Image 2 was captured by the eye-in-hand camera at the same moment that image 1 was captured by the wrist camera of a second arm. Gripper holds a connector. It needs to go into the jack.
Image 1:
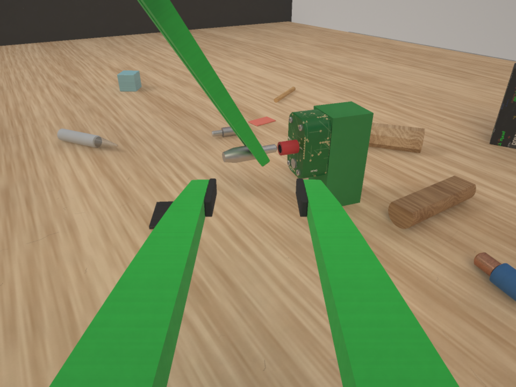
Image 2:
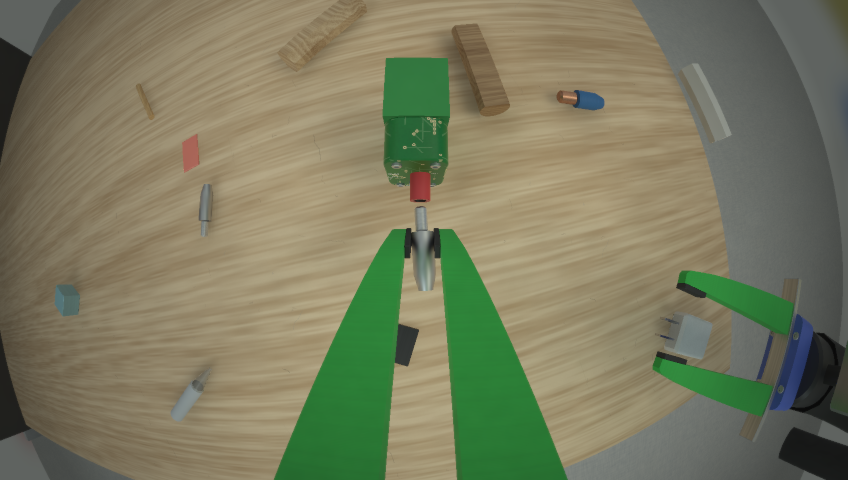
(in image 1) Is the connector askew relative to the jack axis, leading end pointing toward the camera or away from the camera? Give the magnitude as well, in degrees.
Away, 4°
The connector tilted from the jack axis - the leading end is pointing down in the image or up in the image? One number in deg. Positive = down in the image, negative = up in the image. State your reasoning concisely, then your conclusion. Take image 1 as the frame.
Leading end at [275, 147]
30 mm back along its center line: [232, 155]
If it were straight, that would be at [231, 154]
The difference has a component of 1.2 px down in the image
At about 1.59 px/mm, that's 1.2 / 1.59 = 0.8 mm
Its back end leans asin(0.8 / 30) = 2° that way, so its leading end points up in the image
=> -2
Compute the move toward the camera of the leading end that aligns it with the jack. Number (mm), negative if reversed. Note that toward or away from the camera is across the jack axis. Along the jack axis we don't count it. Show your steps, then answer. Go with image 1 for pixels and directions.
Image 1: leading end at [275, 147], jack at [279, 148]
Image 2: leading end at [420, 206], jack at [420, 200]
Let g be the gap along the axis, d the offset away from image 1's camera, and s the offset downward in image 1
s ≈ -0.9 mm
In image 1 it looks 2.6 mm out along the axis: 0.93 g + 0.36 d = 2.6
In image 2 it looks 0.1 mm across the axis (right is positive): -0.91 d + 0.42 s = 0.1
Solving: g = 3.0 mm, d = -0.5 mm
=> -0.5
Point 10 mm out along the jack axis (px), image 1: [265, 150]
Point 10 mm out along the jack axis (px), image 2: [420, 223]
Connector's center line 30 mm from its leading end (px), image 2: [425, 276]
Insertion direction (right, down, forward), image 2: [0.00, -1.00, 0.07]
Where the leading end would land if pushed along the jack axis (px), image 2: [420, 200]
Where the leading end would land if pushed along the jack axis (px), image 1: [280, 147]
